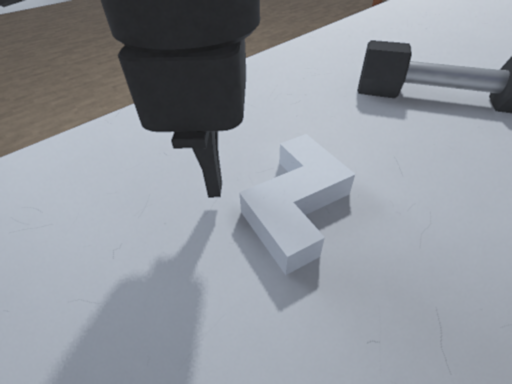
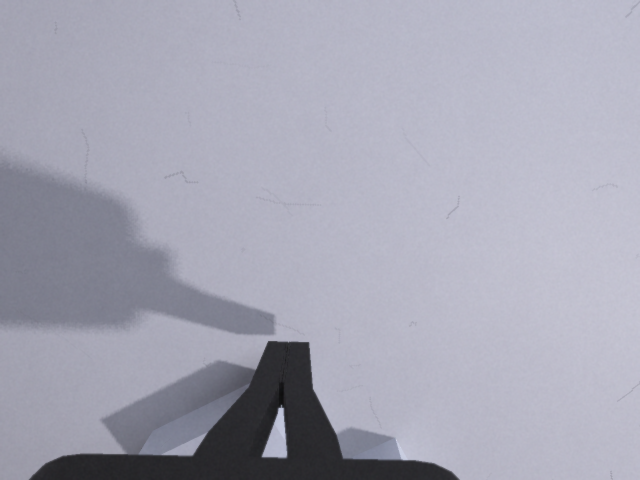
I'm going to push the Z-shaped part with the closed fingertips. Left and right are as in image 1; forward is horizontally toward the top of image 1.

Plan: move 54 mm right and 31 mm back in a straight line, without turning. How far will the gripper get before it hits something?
About 18 mm
